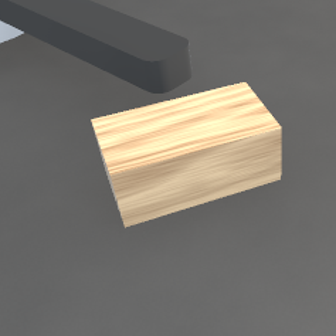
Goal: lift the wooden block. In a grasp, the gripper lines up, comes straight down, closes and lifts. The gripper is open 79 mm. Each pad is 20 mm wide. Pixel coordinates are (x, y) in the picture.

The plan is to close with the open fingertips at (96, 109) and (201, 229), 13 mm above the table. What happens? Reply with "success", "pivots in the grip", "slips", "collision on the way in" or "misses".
success
